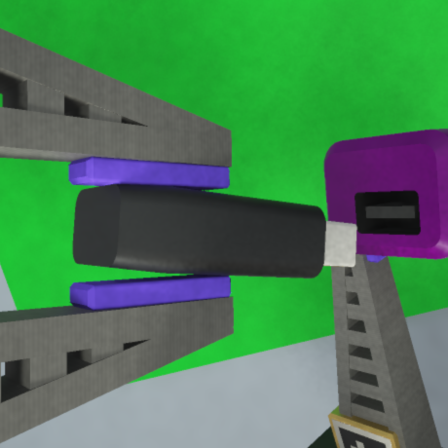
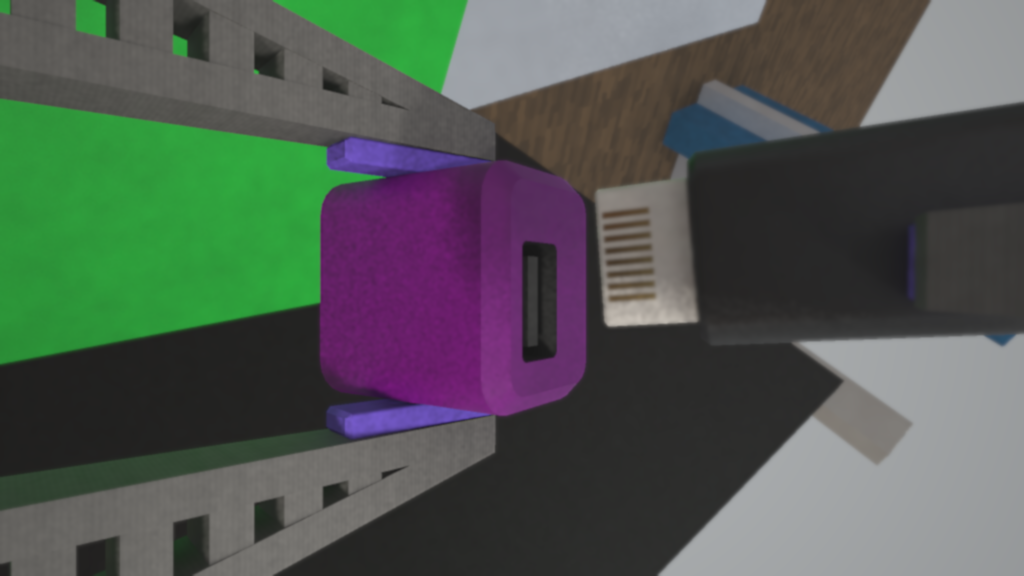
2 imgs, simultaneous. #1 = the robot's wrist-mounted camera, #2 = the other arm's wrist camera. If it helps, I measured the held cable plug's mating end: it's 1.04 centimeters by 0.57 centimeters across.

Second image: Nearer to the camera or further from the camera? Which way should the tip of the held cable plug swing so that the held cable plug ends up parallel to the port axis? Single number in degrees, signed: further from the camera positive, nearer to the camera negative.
12
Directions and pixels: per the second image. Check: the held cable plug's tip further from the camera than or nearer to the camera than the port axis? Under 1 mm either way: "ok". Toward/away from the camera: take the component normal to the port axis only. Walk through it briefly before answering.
The second image: tip at (607, 258), port at (540, 301)
The first image: tip at (329, 245), port at (386, 212)
Let g be the gap along the axis, d the offset away from the second image's camera, and s the offset downward in the second image
s ≈ -3.6 mm
In the second image it looks 5.3 mm out along the axis: 0.85 g + 0.52 d + 0.02 s = 5.3
In the first image it looks 2.9 mm across the axis (down is positive): -0.99 d + 0.14 s = 2.9
Solving: g = 8.4 mm, d = -3.4 mm
So: nearer
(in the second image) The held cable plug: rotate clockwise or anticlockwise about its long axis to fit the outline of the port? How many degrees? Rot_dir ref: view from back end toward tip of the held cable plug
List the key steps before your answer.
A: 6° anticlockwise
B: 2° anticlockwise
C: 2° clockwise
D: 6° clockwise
Across its tip, its midline runs from (602, 193) to (612, 323)
Matched to the port, that would run from (602, 194) to (612, 323)
So it's rolled about 2° anticlockwise
So: C
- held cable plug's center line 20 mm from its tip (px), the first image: (207, 235)
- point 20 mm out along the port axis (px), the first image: (285, 232)
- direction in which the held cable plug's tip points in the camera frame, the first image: [0.82, 0.08, 0.57]
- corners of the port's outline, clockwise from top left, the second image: (521, 240), (556, 244), (556, 357), (521, 363)
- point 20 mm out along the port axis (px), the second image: (771, 304)
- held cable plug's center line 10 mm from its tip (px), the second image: (741, 246)
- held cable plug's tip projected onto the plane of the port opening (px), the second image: (519, 261)
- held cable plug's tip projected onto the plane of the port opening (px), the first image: (367, 236)
